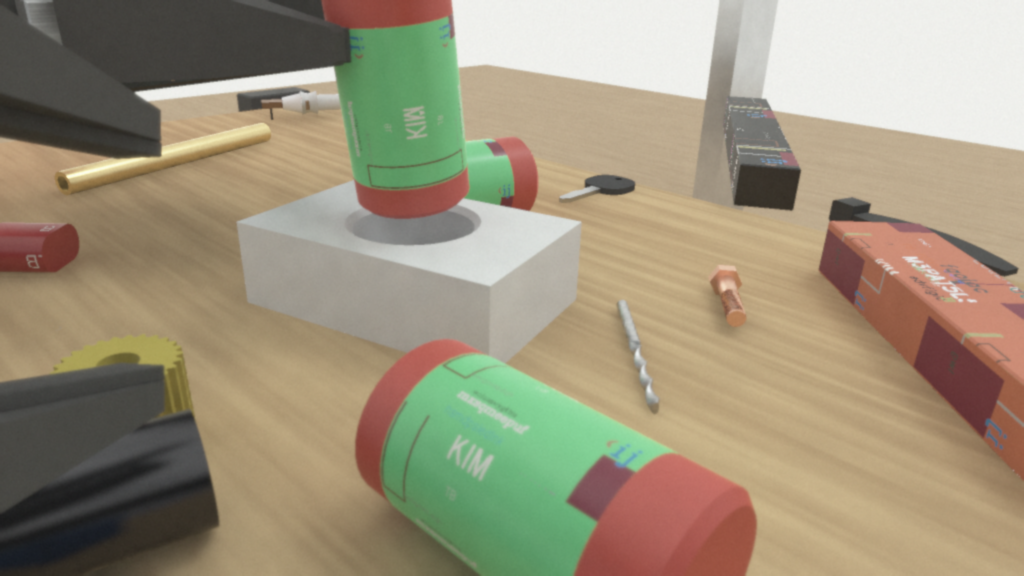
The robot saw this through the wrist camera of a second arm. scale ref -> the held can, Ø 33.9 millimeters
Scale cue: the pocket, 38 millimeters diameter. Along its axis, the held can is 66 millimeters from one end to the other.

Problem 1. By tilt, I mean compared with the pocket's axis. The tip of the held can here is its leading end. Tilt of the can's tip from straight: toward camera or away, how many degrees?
Away, 5°
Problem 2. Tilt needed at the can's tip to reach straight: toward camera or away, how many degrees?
Toward, 5°
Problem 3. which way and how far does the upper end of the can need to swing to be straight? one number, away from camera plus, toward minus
+5°
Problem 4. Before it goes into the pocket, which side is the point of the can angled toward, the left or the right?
It's angled toward the right.
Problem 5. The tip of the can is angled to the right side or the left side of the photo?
It is angled to the right side.
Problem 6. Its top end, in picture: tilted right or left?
left
